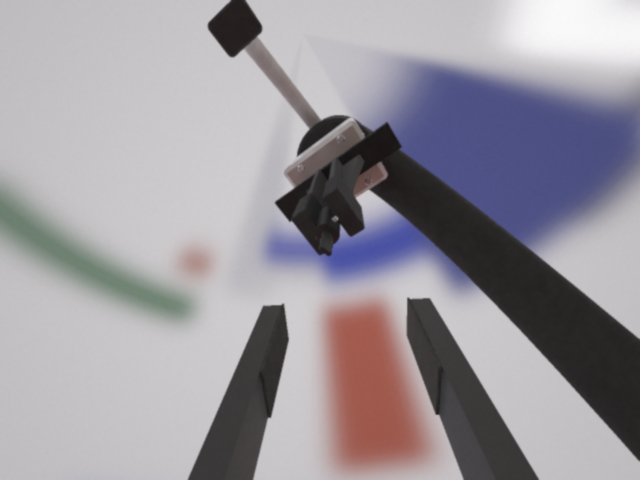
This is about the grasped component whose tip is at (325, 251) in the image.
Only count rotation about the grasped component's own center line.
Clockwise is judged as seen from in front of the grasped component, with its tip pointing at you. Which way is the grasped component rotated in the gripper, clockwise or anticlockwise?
Anticlockwise
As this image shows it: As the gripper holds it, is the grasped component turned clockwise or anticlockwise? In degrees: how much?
18° anticlockwise
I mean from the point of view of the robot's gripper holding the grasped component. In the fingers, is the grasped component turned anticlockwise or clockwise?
Clockwise
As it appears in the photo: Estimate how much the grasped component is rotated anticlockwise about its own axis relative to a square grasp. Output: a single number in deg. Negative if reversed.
18
